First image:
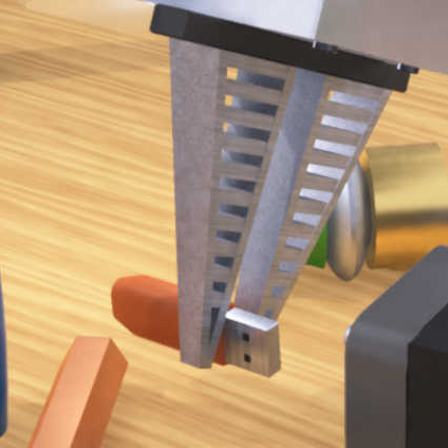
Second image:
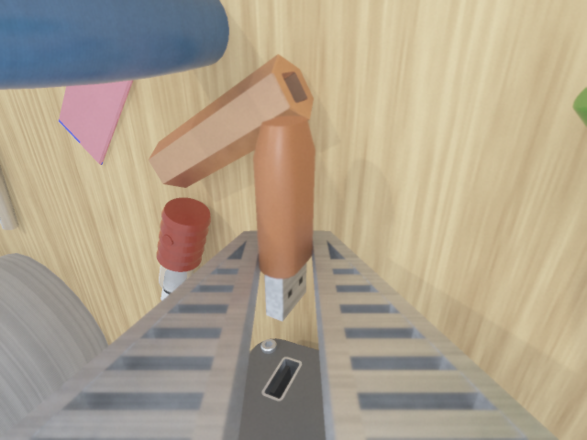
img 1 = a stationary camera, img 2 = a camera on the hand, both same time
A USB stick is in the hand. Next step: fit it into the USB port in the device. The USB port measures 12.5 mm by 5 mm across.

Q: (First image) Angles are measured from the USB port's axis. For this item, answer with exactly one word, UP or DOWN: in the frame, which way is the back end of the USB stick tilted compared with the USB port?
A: UP

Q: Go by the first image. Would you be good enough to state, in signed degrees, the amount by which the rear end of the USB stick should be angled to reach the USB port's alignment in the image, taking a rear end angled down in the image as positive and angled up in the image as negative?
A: +2°

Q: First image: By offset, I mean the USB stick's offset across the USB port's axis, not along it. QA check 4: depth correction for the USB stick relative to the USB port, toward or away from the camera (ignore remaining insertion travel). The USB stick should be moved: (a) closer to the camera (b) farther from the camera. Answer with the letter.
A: a

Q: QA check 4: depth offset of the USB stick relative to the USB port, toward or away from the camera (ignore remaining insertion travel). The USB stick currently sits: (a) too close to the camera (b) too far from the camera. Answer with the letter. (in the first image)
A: b

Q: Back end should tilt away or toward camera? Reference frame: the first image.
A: toward

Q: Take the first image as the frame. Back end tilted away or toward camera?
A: away

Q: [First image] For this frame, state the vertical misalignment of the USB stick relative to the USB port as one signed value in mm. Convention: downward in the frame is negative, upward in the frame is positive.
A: +2 mm

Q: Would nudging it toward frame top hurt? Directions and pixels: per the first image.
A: Yes
